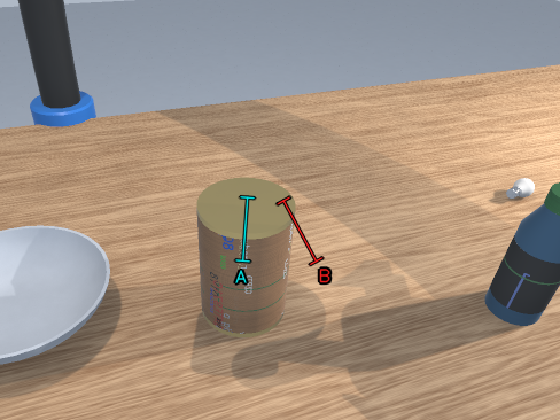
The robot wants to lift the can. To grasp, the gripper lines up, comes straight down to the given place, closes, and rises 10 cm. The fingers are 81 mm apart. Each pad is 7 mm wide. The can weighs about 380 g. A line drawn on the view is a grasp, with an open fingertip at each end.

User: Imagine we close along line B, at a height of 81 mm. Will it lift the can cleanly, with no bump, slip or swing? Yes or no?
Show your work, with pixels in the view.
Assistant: Open fingertips: [283, 200] and [316, 261]
Way in: clear.
Between the pads: nothing. They close 3 mm to the side of it.
Answer: No
